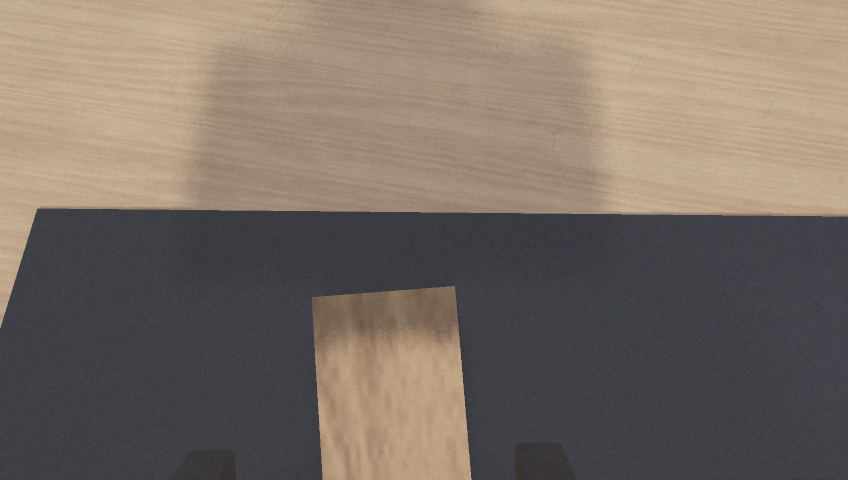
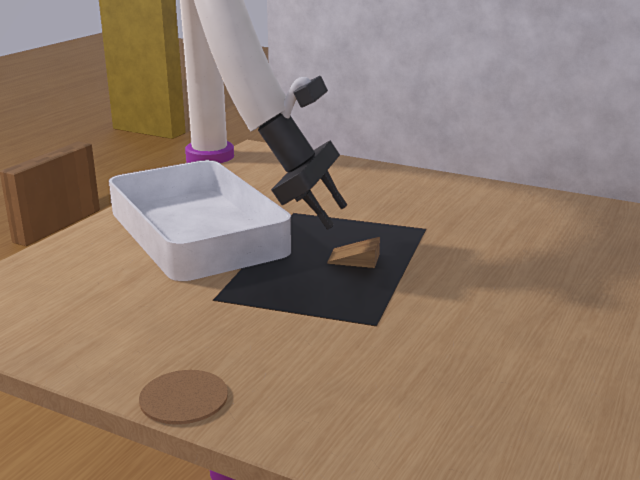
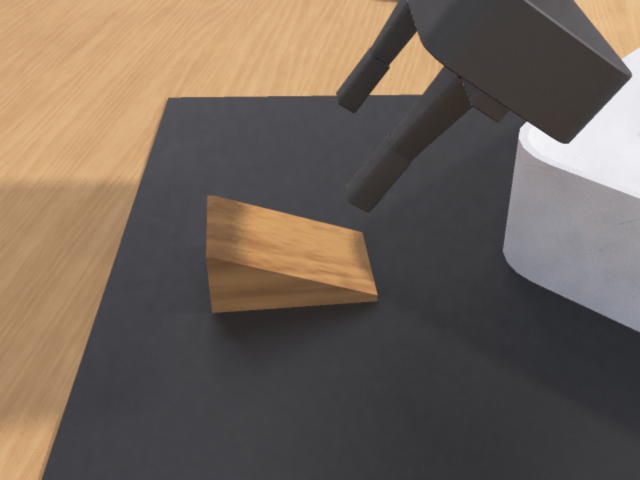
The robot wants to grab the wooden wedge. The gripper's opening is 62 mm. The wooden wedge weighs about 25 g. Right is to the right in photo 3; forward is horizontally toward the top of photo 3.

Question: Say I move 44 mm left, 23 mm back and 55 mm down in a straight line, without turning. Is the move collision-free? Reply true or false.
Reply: false
